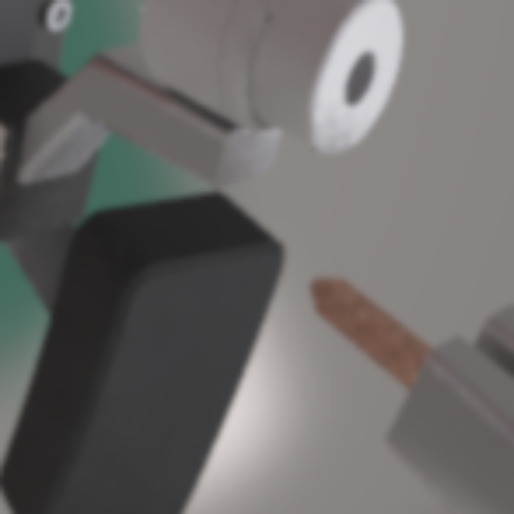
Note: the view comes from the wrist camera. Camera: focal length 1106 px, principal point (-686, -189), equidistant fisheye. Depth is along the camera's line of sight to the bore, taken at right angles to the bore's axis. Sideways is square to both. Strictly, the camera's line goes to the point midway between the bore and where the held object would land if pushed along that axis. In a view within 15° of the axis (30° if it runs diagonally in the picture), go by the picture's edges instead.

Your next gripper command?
Shift the gripped round peg 18.2 mm up in the image and 12.0 mm towards the camera. Then push it straight in.

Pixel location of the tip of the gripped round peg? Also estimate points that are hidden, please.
(314, 283)

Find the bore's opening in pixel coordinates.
(360, 78)

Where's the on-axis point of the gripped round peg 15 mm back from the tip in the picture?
(412, 362)

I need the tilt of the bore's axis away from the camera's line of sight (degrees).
61°

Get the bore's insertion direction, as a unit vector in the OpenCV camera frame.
[-0.04, -0.16, 0.99]

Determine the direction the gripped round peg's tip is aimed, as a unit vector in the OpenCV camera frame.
[-0.01, -0.19, 0.98]

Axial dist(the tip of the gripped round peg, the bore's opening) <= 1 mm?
Yes

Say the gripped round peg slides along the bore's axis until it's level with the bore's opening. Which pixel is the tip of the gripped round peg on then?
(312, 283)

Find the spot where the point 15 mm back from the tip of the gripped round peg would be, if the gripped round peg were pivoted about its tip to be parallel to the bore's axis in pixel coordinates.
(416, 358)
